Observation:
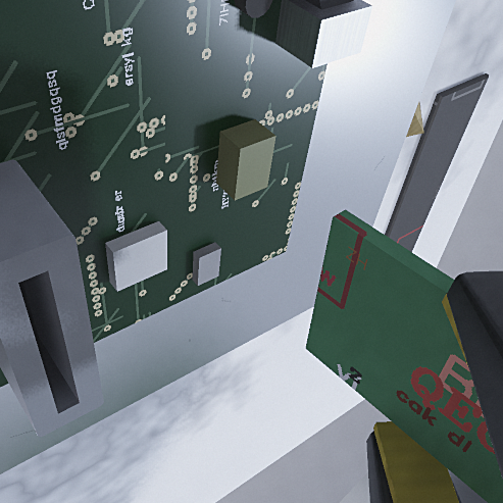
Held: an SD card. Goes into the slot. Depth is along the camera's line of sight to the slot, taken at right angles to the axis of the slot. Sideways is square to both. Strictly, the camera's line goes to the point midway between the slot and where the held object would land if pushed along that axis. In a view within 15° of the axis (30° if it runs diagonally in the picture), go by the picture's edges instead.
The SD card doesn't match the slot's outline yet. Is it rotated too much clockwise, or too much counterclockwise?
It's rotated too much counterclockwise.
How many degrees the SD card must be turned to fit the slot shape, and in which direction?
2° clockwise
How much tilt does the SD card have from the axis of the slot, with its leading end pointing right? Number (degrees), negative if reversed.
-6
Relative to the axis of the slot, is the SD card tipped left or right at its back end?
Right
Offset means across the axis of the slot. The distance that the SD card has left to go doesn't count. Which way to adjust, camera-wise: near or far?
Near.
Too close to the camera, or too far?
Too far.
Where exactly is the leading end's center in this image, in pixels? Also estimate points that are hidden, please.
(322, 286)
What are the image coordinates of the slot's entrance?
(53, 352)
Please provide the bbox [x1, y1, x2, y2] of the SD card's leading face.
[304, 208, 344, 347]
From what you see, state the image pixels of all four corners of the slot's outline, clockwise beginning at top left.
(18, 282), (48, 270), (79, 402), (58, 413)
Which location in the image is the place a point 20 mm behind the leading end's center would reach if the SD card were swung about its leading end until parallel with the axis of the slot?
(442, 400)
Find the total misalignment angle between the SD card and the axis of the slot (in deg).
6°
